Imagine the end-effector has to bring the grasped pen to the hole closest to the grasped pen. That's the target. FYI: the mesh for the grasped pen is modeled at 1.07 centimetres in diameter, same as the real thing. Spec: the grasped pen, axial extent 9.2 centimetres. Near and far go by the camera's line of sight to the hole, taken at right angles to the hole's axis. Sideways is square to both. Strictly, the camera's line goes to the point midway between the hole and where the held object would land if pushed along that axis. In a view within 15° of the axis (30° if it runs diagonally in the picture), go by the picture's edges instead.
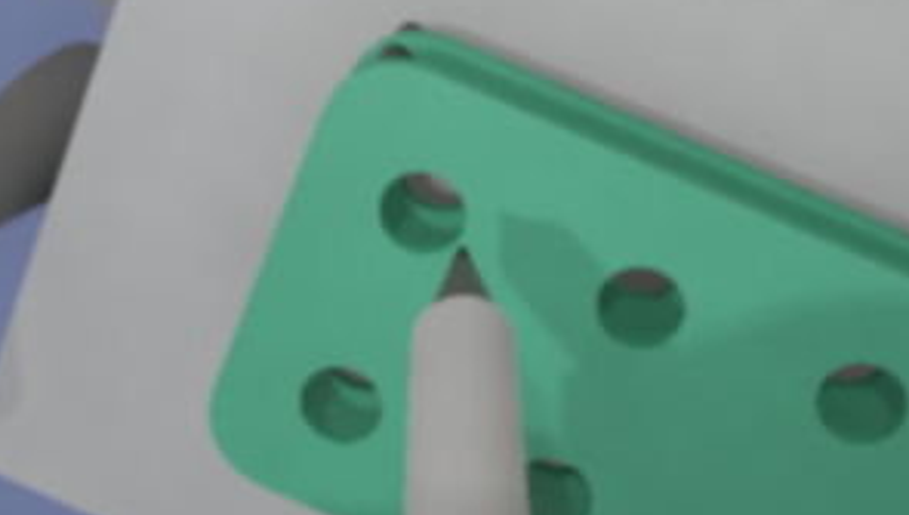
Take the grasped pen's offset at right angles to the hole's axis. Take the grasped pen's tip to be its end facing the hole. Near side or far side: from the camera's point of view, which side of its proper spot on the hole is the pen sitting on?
Near side
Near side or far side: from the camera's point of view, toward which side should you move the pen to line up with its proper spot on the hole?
Far side
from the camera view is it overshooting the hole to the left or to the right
to the right
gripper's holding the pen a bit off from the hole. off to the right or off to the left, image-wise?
to the right
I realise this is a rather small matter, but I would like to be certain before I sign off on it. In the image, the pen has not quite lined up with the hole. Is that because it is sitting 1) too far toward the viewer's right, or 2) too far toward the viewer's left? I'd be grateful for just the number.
1
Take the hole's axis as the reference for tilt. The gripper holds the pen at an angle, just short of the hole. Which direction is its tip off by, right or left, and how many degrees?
Left, 10.8 degrees
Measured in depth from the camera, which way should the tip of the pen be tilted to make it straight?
Away from the camera
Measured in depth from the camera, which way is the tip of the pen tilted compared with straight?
Toward the camera
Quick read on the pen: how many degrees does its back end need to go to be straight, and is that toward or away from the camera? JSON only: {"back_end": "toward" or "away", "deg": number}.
{"back_end": "toward", "deg": 2.6}
